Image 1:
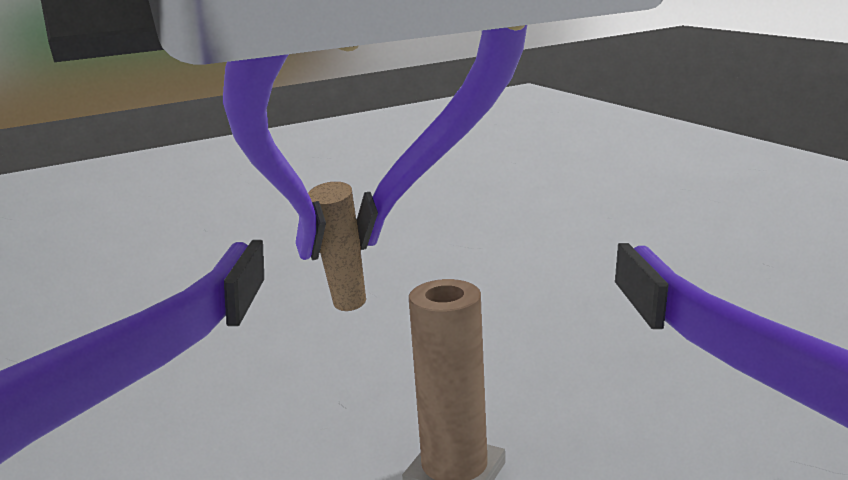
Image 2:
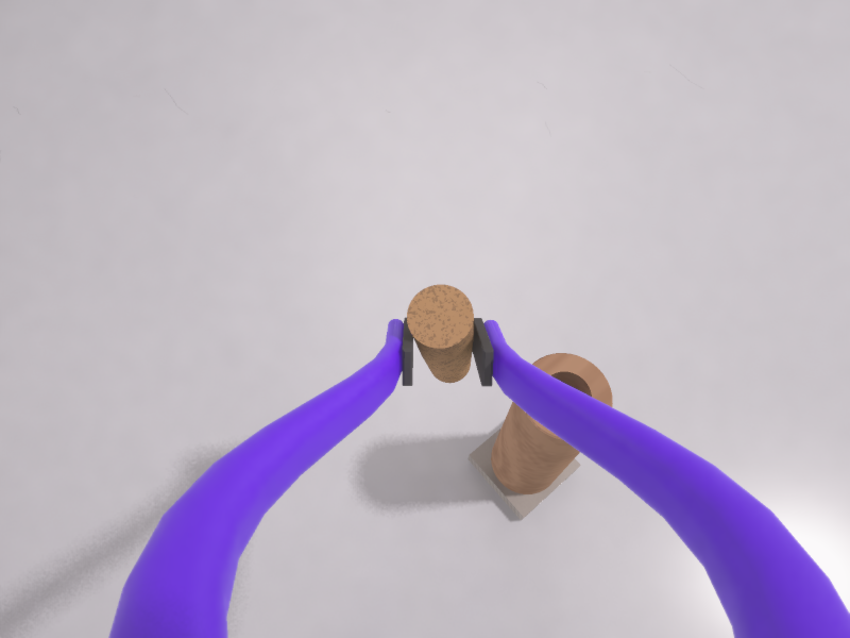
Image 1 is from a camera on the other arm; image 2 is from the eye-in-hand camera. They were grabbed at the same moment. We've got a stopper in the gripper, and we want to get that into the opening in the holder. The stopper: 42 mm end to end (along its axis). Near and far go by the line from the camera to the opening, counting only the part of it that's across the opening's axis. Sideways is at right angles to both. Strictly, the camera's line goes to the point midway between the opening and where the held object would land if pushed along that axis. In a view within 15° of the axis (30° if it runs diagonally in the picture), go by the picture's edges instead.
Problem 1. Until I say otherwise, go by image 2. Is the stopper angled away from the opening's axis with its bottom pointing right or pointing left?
right
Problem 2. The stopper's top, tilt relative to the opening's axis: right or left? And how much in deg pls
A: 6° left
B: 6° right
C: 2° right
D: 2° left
D
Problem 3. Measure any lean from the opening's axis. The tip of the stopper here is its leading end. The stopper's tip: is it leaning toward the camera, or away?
away
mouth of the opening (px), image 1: [444, 293]
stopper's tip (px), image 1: [349, 300]
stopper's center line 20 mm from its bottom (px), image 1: [340, 251]
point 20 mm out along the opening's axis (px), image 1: [441, 238]
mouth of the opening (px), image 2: [566, 394]
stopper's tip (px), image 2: [449, 362]
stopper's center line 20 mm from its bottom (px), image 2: [445, 343]
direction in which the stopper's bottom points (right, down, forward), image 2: [0.09, 0.29, 0.95]
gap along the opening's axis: 1.2 mm
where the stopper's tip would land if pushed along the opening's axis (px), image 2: [449, 364]
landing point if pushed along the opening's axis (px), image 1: [350, 304]
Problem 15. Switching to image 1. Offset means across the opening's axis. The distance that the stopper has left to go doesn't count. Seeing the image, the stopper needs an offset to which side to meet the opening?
The right
